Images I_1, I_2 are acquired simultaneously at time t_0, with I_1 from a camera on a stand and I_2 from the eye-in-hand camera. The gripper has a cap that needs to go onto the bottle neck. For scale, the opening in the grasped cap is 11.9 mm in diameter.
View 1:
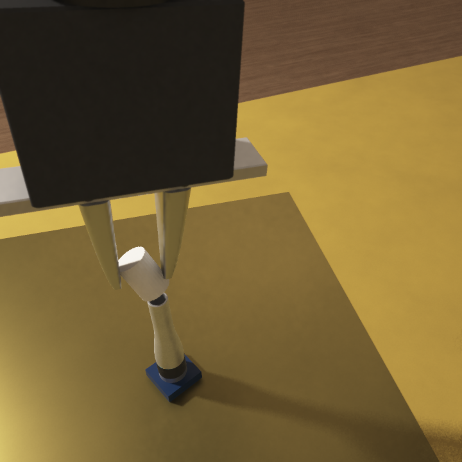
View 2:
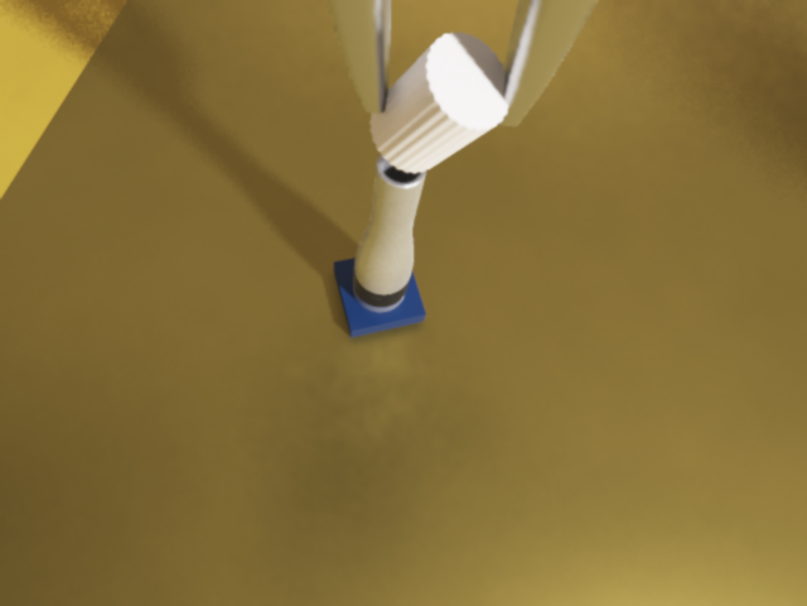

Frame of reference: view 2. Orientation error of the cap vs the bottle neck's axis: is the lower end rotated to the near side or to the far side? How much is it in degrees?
Far side, 11°

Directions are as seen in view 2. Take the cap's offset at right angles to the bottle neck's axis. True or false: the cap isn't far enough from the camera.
False

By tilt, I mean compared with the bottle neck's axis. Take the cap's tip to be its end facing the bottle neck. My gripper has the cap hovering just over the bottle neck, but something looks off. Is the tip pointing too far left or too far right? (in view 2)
Too far left.

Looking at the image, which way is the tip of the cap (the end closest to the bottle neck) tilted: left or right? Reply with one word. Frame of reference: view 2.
left
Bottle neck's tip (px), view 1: (157, 298)
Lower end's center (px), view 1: (155, 288)
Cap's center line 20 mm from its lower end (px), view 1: (130, 259)
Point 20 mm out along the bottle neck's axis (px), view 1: (151, 269)
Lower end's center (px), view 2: (407, 132)
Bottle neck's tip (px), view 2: (401, 165)
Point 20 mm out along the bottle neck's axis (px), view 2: (415, 92)
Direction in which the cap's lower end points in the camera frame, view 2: [-0.47, 0.11, 0.88]
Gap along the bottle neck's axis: 8.5 mm
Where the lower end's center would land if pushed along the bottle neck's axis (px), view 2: (402, 160)
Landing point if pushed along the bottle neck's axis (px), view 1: (158, 300)
